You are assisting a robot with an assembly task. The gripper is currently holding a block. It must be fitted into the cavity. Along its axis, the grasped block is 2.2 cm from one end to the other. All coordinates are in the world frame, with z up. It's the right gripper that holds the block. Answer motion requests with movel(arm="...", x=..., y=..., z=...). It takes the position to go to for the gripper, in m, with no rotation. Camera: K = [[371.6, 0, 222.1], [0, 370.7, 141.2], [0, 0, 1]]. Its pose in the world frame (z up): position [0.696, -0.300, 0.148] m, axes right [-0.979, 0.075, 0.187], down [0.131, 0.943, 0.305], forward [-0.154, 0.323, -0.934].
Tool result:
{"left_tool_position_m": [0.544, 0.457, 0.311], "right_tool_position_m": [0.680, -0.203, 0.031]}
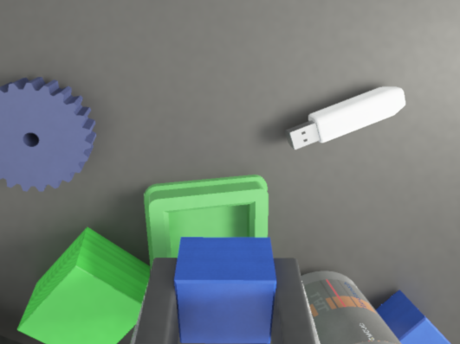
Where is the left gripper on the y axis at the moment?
0.457 m

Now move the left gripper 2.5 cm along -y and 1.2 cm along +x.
movel(arm="left", x=0.556, y=0.432, z=0.311)
